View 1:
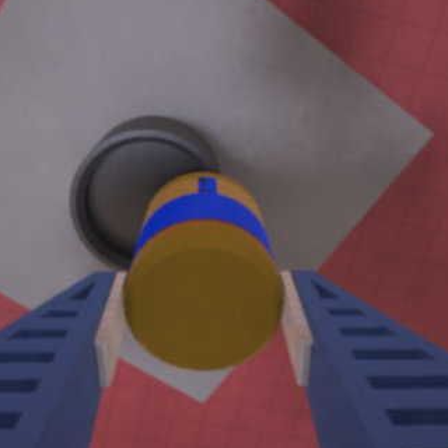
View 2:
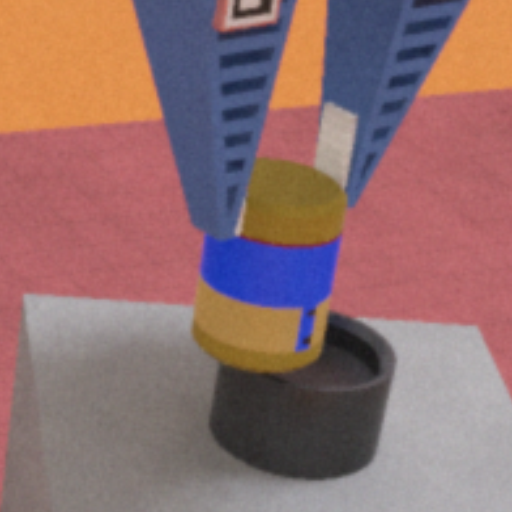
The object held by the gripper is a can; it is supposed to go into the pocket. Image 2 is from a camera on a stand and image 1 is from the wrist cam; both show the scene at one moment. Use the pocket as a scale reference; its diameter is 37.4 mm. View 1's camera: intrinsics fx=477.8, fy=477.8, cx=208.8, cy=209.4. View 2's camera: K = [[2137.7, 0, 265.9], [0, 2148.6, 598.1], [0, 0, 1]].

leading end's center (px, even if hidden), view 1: (203, 225)
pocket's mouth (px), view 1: (148, 207)
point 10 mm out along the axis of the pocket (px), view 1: (145, 220)
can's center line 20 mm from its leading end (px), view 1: (203, 257)
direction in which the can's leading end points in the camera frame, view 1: [-0.01, -0.37, 0.93]
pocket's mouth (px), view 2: (310, 346)
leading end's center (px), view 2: (255, 346)
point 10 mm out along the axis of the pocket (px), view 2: (317, 311)
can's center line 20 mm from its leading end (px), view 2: (266, 272)
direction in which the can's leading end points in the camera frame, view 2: [-0.15, 0.83, 0.53]
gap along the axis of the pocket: 1.8 mm
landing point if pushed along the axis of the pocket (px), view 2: (254, 352)
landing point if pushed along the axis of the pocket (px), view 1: (203, 222)
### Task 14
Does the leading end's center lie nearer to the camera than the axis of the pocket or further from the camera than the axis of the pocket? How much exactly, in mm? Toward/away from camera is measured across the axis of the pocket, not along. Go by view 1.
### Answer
3.2 mm further
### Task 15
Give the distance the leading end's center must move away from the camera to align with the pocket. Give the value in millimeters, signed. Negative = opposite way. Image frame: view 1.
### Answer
-3.2
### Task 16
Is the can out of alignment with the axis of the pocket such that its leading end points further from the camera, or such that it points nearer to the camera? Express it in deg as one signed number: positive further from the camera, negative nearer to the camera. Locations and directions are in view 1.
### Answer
-2.4
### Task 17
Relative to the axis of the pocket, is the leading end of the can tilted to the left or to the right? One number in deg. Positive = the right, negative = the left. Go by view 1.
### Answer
1.1
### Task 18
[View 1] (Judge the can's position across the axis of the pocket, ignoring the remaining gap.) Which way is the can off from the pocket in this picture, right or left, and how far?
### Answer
Right, 16.0 mm
